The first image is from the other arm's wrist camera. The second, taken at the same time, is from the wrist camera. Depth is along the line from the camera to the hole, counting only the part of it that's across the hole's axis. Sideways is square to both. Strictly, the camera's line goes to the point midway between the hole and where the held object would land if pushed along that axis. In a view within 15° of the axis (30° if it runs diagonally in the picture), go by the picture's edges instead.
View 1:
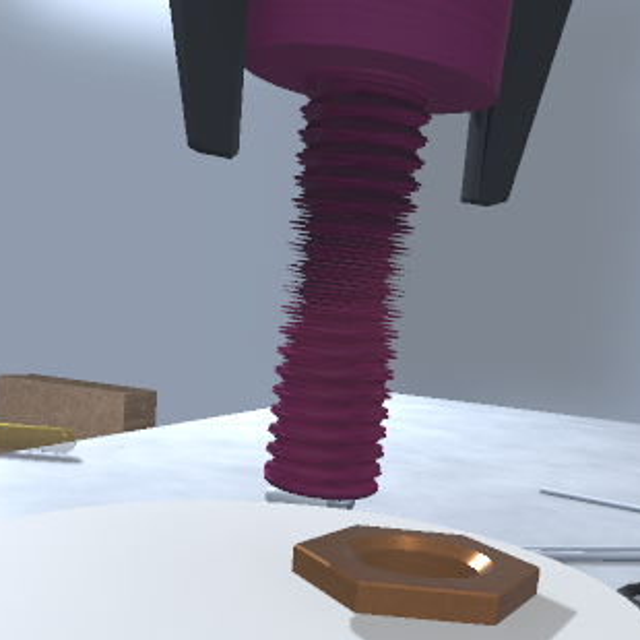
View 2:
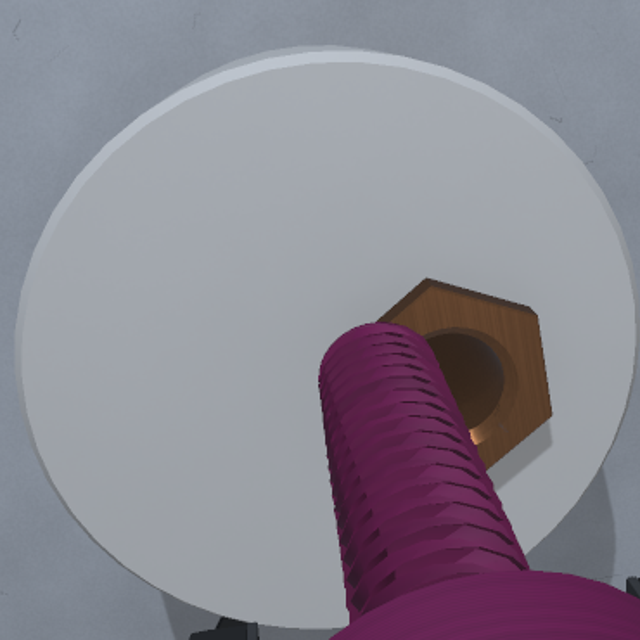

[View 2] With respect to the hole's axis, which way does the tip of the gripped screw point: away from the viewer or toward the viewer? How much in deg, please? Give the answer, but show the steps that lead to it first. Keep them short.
Tip at (376, 373)
30 mm back along its center line: (411, 496)
If it were straight, that would be at (411, 482)
The difference has a component of 13.4 px away from the viewer
At about 6.88 px/mm, that's 13.4 / 6.88 = 1.9 mm
Its rear end leans asin(1.9 / 30) = 4° that way, so its tip points toward the viewer
Final answer: 4° toward
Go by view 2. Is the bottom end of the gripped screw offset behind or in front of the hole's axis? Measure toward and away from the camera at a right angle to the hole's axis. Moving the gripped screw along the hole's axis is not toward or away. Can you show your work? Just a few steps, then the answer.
View 2: tip at (376, 373), hole at (451, 390)
View 1: tip at (320, 484), hole at (418, 555)
Let g be the gap along the axis, d the offset away from view 2's camera, and s the offset to the right in view 2
s ≈ -10.7 mm
In view 2 it looks -7.8 mm out along the axis: 0.52 g + 0.85 d + 0.06 s = -7.8
In view 1 it looks 9.6 mm out along the axis: 0.97 g - 0.18 d + 0.19 s = 9.6
Solving: g = 9.4 mm, d = -14.2 mm
Final answer: in front
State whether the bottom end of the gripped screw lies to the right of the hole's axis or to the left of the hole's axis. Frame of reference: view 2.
left
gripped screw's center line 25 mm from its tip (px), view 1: (339, 333)
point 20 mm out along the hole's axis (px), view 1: (432, 435)
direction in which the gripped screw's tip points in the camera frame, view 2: [-0.11, -0.32, 0.94]
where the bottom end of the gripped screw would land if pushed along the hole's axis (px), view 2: (368, 348)
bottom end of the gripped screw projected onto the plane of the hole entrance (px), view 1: (315, 539)
